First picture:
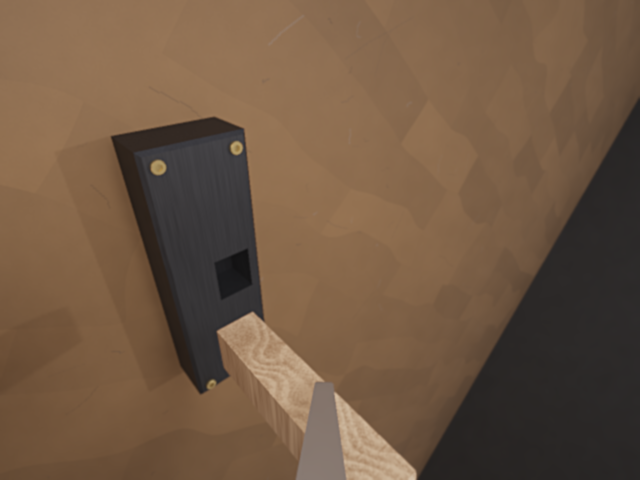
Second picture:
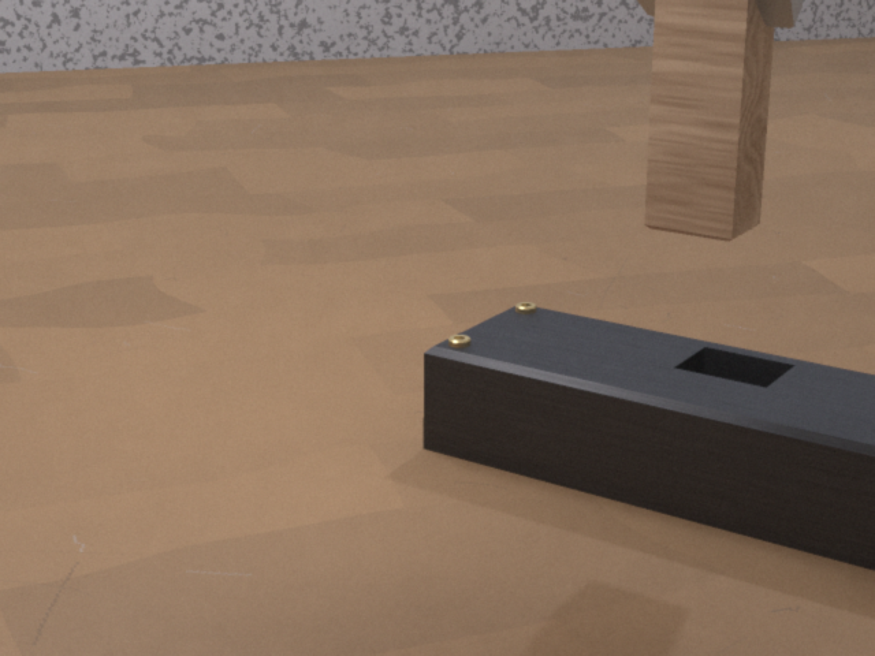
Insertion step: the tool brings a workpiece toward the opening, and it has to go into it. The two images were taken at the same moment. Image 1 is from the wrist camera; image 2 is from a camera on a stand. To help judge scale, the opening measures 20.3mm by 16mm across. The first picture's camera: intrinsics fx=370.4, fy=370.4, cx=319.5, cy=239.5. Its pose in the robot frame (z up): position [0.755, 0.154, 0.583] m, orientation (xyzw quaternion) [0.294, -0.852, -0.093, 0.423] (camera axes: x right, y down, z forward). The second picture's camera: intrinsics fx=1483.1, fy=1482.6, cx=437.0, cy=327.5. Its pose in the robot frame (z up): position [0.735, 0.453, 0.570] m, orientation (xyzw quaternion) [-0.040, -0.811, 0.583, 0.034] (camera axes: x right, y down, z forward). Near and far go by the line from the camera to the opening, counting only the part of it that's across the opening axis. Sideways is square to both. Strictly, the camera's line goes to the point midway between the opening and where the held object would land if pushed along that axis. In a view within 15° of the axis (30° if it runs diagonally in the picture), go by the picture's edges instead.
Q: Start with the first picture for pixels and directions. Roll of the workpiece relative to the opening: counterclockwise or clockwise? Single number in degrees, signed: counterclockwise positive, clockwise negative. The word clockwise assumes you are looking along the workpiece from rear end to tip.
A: 0
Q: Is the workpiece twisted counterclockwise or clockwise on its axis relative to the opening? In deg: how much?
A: 0°
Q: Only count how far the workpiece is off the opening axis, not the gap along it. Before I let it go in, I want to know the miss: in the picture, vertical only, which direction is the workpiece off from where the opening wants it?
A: Down
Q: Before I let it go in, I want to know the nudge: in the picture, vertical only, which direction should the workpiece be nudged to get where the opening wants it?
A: Up
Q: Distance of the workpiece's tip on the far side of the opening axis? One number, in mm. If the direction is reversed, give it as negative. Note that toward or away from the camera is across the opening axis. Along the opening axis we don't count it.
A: -9.3
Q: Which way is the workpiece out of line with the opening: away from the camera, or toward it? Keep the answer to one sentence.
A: It is out of line toward the camera.
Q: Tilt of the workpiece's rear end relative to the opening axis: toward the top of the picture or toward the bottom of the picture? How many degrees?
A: 0°
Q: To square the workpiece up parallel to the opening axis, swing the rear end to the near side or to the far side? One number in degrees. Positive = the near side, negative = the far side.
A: 0
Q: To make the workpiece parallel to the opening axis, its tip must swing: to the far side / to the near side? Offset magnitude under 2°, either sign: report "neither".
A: neither
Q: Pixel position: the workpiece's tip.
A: [237, 338]
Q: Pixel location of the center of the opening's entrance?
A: [234, 274]
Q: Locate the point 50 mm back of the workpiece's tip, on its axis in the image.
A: [337, 450]
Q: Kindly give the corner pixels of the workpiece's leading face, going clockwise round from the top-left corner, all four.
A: [218, 330], [249, 313], [253, 346], [224, 363]
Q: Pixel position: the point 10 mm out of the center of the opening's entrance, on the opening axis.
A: [247, 285]
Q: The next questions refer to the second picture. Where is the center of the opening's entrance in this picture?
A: [734, 366]
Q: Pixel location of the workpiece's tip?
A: [702, 228]
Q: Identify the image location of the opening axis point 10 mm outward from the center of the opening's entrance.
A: [738, 320]
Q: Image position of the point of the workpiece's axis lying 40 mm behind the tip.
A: [715, 14]
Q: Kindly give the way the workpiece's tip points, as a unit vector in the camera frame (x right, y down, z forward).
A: [0.00, 0.95, 0.33]
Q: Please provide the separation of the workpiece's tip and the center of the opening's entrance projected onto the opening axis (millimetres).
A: 33.3 mm
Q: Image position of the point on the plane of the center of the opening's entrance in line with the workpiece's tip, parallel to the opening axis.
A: [691, 391]
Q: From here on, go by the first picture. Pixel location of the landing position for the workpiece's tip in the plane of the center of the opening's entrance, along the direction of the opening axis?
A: [193, 290]
